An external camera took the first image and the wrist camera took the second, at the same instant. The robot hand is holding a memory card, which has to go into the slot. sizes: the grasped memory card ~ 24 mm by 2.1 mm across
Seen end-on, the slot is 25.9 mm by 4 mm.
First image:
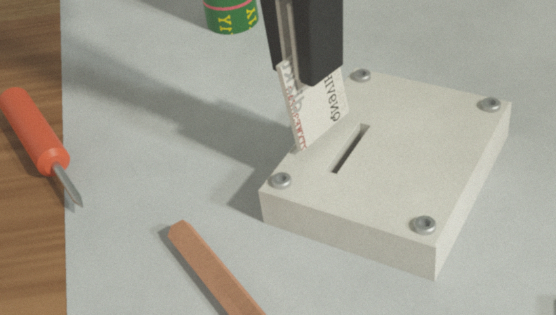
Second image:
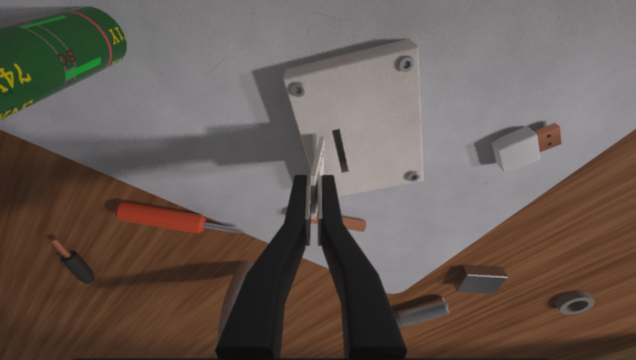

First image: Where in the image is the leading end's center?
(323, 130)
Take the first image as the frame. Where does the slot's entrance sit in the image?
(348, 146)
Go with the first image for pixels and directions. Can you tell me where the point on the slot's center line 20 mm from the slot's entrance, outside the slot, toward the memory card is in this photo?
(345, 98)
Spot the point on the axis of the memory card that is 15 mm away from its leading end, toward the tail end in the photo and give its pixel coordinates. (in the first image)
(315, 93)
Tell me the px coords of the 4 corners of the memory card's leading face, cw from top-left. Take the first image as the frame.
(297, 149), (344, 110), (349, 112), (302, 151)
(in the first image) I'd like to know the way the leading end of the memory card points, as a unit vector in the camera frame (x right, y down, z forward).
[0.22, 0.78, 0.59]
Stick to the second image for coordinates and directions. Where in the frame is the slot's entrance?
(340, 152)
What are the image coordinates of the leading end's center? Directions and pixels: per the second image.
(322, 157)
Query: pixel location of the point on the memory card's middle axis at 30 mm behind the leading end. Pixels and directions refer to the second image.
(313, 195)
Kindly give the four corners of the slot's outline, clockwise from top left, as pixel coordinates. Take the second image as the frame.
(331, 130), (339, 129), (348, 171), (341, 173)
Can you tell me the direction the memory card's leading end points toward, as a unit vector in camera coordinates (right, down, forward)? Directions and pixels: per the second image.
[0.13, -0.61, 0.78]
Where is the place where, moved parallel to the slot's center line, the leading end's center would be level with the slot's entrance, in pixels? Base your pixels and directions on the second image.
(322, 153)
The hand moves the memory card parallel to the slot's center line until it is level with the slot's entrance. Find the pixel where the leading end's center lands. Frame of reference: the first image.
(324, 137)
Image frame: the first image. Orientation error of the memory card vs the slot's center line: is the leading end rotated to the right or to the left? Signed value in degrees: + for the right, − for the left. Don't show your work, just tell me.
6.5
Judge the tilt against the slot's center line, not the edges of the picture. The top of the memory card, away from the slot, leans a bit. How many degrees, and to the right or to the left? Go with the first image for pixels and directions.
6.5° to the left
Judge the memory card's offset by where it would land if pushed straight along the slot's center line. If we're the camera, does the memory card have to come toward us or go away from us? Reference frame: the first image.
toward us
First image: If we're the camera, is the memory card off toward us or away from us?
away from us
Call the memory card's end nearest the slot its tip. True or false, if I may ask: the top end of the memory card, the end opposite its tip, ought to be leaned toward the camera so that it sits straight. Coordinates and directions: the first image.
True
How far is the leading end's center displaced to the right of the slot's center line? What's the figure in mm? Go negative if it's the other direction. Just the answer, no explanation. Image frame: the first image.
-7.6
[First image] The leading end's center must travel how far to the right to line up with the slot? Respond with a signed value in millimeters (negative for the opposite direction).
7.6
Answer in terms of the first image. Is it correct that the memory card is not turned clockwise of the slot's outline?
No
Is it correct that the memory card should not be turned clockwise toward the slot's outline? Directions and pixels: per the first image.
Yes
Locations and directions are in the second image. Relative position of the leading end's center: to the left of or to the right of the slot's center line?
left
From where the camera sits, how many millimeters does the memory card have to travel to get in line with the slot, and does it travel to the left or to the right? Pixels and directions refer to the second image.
9.4 mm, to the right
